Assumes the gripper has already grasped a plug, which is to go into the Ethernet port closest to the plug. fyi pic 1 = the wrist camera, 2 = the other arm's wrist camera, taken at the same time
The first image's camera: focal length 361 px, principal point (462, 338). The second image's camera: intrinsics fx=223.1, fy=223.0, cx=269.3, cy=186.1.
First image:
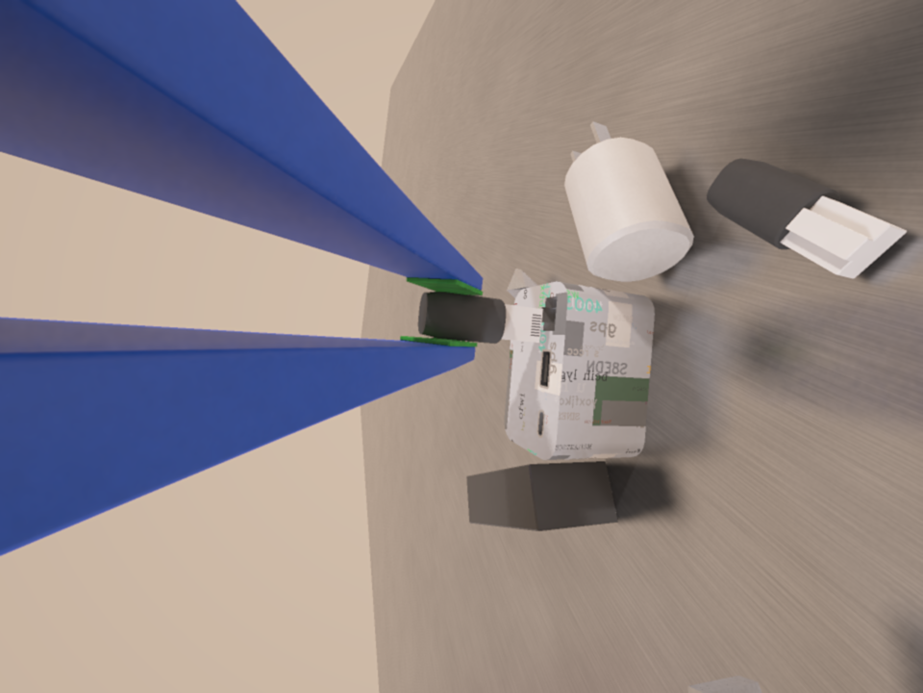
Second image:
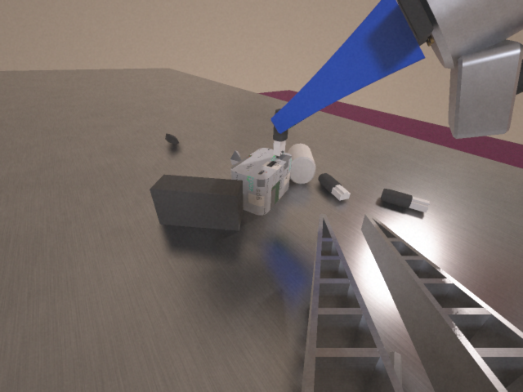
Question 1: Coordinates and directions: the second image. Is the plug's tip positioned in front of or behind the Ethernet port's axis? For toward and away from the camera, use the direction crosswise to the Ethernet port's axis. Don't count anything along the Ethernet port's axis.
In front
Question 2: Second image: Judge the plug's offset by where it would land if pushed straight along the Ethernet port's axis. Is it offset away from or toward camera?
Toward
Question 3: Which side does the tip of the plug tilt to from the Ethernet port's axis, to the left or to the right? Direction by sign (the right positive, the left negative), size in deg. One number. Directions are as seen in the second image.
0
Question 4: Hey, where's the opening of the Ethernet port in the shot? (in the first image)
(549, 314)
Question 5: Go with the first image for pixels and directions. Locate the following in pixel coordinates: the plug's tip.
(536, 325)
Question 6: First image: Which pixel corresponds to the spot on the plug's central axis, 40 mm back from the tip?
(426, 313)
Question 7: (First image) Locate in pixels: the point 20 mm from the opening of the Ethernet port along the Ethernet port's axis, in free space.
(499, 307)
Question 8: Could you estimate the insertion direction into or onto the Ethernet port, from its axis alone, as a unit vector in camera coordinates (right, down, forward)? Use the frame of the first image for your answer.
[0.94, 0.08, 0.34]
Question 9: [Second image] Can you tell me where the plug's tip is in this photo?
(279, 153)
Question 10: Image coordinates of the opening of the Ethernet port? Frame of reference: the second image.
(281, 156)
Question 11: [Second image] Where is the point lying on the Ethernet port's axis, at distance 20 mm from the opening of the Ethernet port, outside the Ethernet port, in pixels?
(282, 137)
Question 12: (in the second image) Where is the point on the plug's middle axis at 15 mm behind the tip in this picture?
(280, 138)
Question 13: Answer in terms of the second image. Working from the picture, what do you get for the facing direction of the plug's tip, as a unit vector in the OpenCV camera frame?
[-0.05, 0.84, 0.54]
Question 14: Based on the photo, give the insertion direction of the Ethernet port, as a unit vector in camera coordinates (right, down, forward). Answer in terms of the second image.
[-0.05, 0.84, 0.54]
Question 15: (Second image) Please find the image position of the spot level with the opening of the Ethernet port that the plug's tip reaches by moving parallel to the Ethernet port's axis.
(278, 158)
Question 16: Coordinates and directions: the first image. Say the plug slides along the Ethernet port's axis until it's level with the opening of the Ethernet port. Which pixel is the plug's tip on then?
(548, 327)
